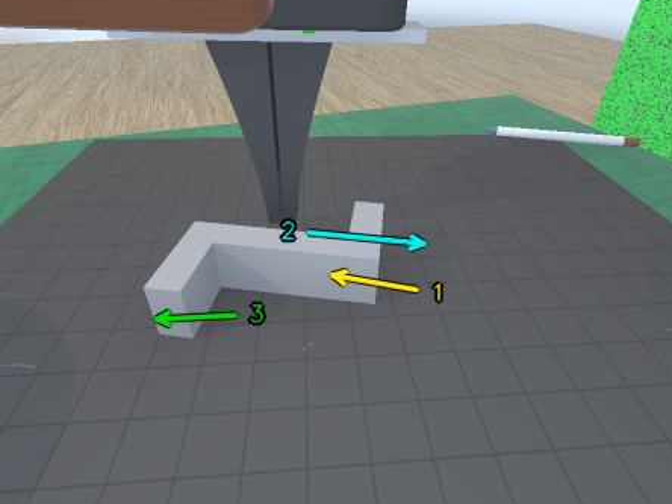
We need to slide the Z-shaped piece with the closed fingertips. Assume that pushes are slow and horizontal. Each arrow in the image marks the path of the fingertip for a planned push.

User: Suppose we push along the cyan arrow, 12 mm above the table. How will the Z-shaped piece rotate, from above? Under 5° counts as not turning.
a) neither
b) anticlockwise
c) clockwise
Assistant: c
